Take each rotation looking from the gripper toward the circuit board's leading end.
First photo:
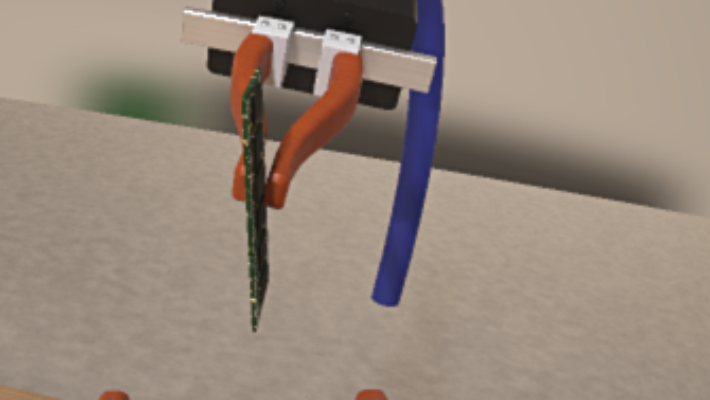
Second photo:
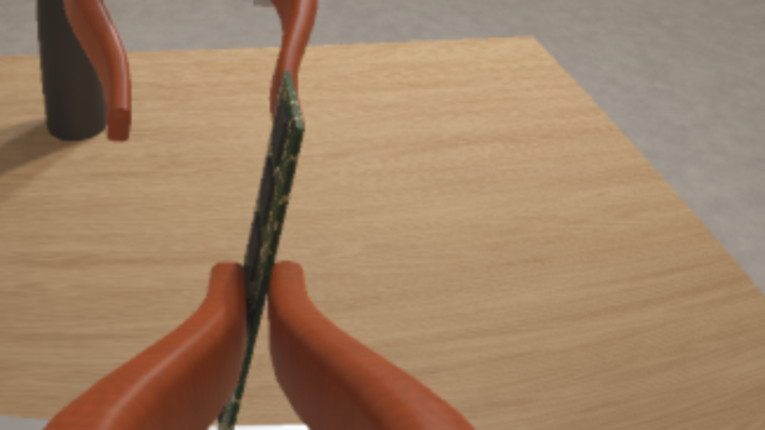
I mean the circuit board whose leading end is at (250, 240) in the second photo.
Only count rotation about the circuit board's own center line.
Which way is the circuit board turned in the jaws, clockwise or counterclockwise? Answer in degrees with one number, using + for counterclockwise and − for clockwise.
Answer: -11
